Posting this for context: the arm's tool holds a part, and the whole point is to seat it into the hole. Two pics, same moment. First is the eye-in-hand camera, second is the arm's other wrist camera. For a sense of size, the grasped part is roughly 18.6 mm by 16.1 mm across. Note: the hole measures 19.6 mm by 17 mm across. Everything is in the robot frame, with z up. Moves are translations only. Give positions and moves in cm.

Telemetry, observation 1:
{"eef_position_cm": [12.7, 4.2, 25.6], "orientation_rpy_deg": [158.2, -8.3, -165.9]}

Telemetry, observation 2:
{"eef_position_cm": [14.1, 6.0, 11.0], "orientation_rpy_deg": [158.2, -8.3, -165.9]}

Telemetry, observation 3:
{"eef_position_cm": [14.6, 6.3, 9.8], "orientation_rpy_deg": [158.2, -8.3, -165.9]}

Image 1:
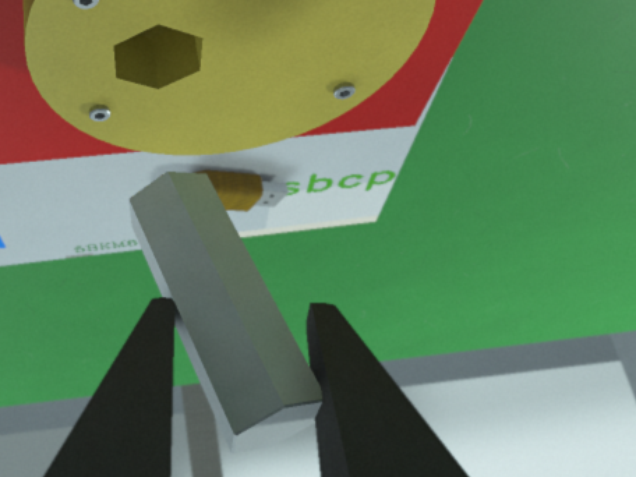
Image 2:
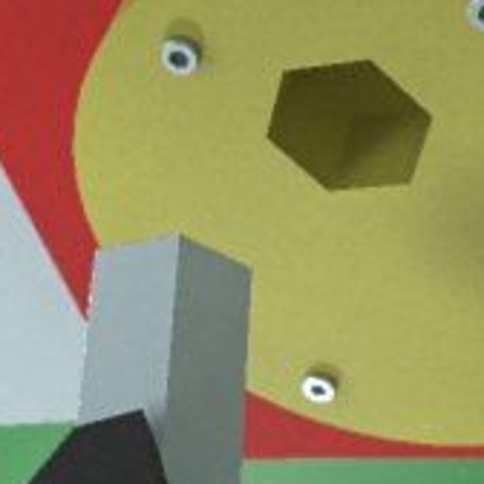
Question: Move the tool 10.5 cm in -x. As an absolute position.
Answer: [4.1, 6.3, 9.8]

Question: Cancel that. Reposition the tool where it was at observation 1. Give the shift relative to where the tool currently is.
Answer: [-1.9, -2.1, 15.8]
